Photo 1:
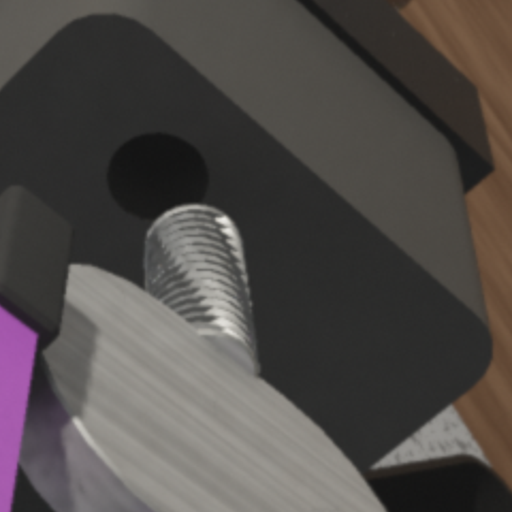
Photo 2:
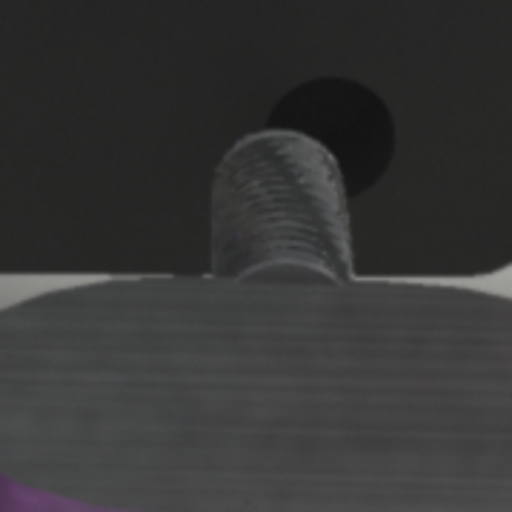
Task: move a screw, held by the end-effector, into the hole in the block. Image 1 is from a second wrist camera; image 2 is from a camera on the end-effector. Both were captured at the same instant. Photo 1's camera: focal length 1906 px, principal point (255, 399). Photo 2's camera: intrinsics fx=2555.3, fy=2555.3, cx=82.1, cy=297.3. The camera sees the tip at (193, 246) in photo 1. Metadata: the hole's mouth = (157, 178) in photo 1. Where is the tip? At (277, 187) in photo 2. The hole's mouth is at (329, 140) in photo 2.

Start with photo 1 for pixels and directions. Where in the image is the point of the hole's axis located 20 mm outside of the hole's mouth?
(150, 282)

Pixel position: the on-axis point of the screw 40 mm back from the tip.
(214, 493)

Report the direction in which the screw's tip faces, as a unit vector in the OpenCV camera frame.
[-0.07, -0.57, 0.82]

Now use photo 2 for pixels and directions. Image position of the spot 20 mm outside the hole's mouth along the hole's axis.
(353, 234)

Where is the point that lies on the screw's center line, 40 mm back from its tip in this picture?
(294, 448)

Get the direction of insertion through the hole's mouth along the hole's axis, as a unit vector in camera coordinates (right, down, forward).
[0.00, -0.39, 0.92]

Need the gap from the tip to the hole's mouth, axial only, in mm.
8.9 mm

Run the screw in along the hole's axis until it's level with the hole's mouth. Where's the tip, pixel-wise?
(269, 147)

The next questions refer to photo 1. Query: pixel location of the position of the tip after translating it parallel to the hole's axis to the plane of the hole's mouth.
(195, 202)

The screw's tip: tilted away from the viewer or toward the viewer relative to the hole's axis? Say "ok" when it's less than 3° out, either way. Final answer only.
ok

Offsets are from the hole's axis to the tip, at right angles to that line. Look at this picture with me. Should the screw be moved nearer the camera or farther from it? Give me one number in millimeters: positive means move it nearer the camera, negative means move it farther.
+2.5 mm

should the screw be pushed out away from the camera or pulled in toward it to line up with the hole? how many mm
pulled in toward the camera, 2.5 mm
